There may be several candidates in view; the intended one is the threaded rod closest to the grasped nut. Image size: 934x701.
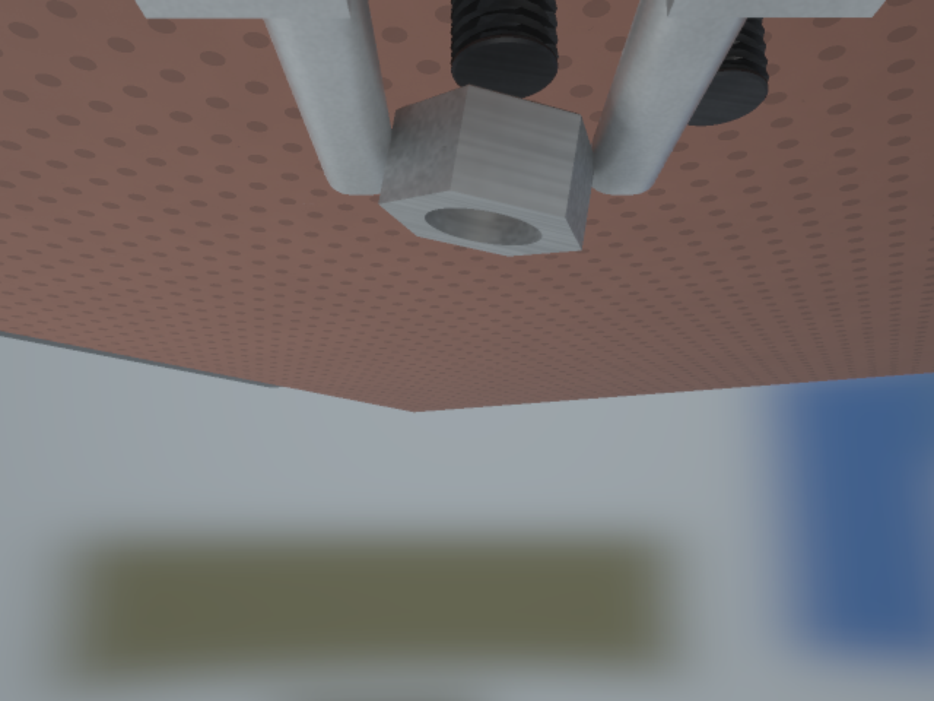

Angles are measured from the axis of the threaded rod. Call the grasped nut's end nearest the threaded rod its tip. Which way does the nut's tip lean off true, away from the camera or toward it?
Toward
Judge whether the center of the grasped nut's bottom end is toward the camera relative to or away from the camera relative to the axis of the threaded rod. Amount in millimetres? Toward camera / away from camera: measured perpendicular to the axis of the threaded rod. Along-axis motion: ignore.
toward, 1 mm
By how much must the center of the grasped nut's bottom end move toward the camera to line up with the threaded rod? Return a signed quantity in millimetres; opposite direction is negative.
-1
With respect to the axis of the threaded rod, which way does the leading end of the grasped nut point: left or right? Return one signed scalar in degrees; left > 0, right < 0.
-10
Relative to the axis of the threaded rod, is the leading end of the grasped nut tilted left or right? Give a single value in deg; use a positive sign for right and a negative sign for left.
10
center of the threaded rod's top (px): [504, 73]
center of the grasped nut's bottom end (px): [498, 134]
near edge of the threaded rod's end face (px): [504, 42]
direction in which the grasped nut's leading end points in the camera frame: [0.17, -0.98, 0.09]
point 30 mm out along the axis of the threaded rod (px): [506, 230]
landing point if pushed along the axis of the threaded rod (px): [498, 71]
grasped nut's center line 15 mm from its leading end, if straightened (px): [499, 214]
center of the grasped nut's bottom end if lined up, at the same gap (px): [505, 136]
